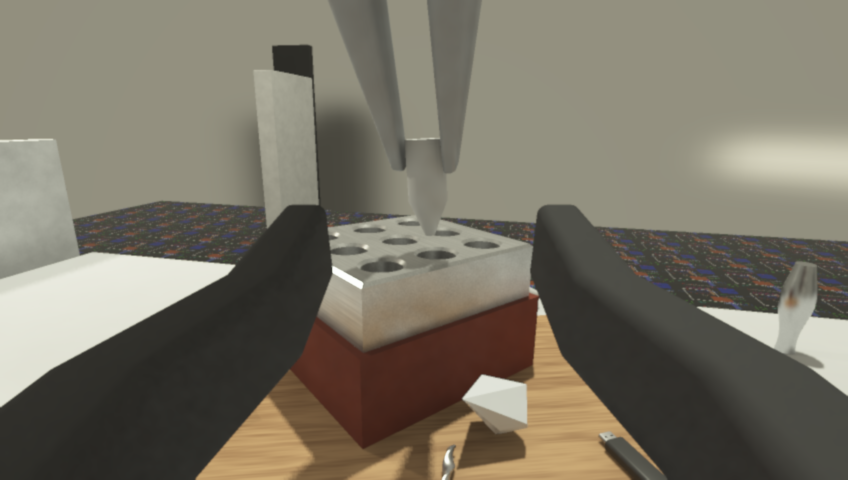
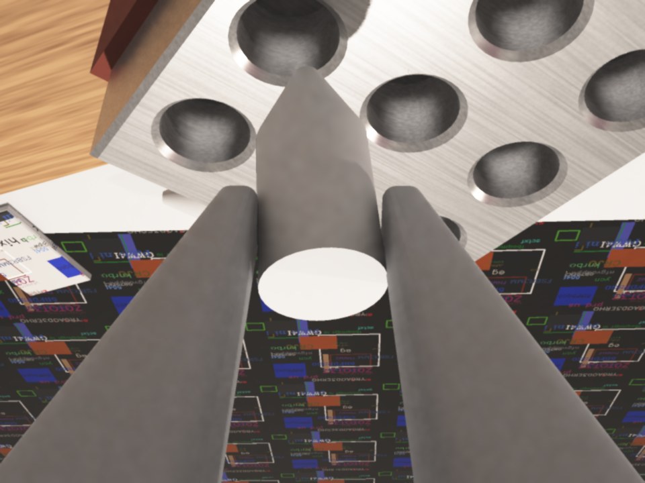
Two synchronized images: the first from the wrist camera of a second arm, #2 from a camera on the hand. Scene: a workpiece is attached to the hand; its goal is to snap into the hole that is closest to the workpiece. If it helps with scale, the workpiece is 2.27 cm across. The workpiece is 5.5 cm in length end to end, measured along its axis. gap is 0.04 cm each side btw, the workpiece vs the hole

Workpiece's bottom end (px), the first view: (430, 234)
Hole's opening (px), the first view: (436, 252)
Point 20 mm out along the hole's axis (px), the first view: (436, 219)
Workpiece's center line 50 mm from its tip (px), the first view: (425, 148)
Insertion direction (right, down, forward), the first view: [-0.01, 0.96, 0.27]
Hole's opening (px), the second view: (288, 41)
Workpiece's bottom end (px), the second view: (306, 76)
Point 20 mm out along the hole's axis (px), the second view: (285, 102)
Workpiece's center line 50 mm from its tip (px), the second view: (321, 261)
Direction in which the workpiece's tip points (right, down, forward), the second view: [-0.07, -0.79, 0.61]
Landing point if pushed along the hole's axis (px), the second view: (307, 45)
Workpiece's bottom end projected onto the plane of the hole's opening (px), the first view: (429, 251)
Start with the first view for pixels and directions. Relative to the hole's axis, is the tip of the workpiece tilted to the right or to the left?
Right
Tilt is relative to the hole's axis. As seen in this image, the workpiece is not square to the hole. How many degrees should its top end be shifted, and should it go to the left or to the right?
4 degrees, to the right
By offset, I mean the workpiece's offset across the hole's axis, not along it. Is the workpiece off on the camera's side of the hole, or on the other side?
the other side
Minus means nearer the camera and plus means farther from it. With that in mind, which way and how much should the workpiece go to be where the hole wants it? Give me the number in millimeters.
-2.0 mm
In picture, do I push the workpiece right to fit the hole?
Yes
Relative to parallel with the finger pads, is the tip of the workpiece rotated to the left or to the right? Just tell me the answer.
Right
